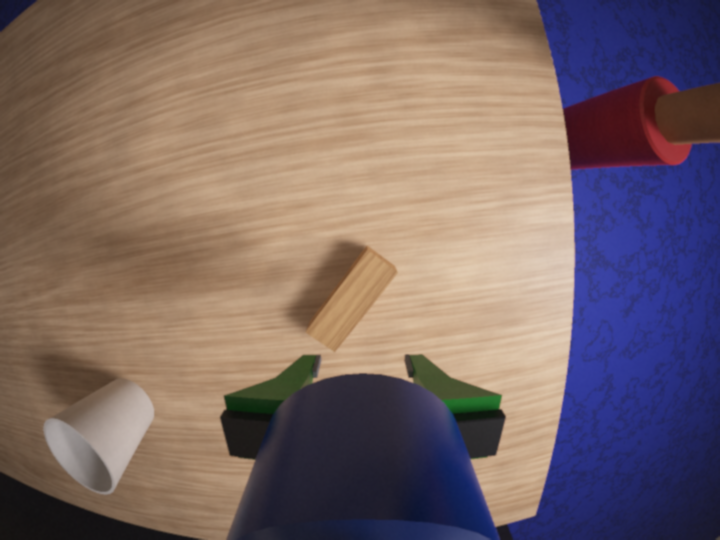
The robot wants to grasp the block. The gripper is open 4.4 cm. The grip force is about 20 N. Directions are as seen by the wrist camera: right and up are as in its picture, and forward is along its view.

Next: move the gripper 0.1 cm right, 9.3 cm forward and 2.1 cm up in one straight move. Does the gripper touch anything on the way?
Yes

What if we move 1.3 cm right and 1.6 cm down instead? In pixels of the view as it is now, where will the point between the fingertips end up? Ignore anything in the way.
(387, 385)

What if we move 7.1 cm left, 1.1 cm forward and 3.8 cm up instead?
(238, 285)

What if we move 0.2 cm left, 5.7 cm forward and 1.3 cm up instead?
(359, 318)

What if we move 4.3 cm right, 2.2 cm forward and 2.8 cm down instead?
(431, 391)

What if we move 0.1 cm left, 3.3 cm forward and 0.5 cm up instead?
(360, 336)

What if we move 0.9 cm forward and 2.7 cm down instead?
(362, 397)

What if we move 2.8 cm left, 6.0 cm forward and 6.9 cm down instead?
(324, 425)

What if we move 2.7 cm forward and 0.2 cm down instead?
(362, 350)
